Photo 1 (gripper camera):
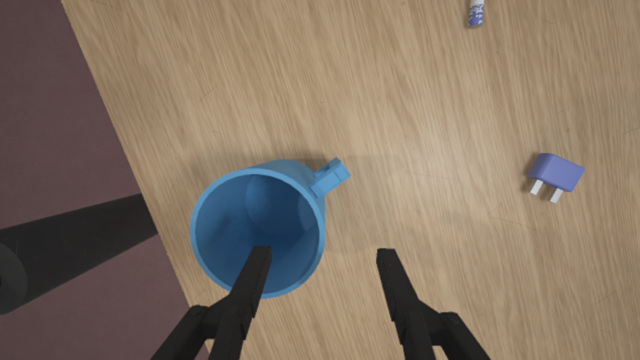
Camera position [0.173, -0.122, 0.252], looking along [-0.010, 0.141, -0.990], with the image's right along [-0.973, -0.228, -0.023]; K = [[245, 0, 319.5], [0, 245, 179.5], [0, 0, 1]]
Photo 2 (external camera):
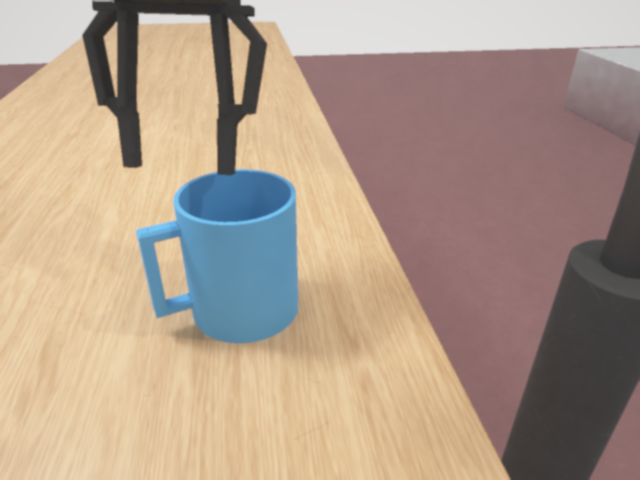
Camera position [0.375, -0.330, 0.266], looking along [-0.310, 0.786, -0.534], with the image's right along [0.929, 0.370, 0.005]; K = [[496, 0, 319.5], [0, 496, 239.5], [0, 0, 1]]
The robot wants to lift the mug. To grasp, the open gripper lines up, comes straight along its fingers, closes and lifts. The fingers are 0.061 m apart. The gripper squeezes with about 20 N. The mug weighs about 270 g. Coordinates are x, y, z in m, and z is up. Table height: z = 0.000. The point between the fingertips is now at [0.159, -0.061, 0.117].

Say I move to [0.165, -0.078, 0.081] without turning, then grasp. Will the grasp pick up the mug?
Yes
